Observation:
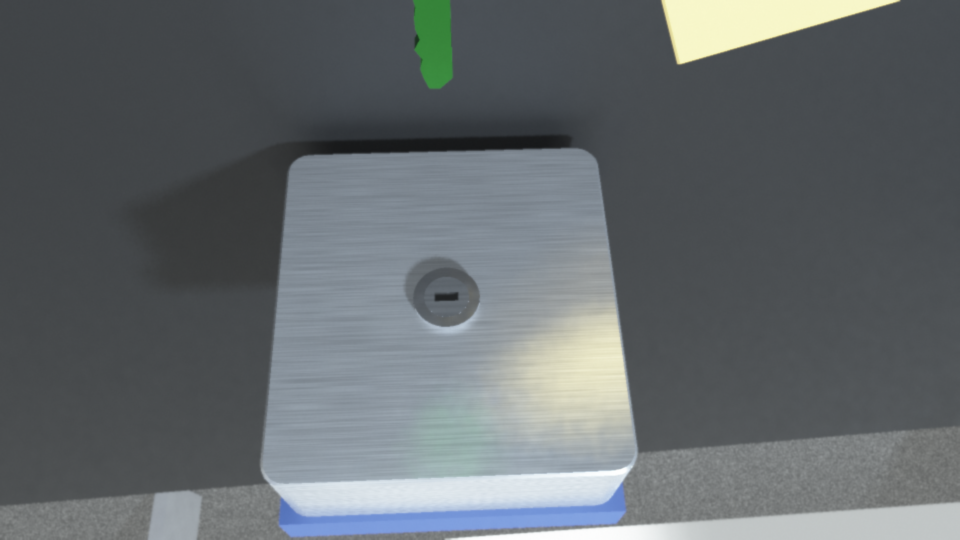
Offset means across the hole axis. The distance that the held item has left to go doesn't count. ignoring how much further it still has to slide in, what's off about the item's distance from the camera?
it's too close

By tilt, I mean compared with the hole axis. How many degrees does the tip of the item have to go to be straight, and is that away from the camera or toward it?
5°, toward the camera
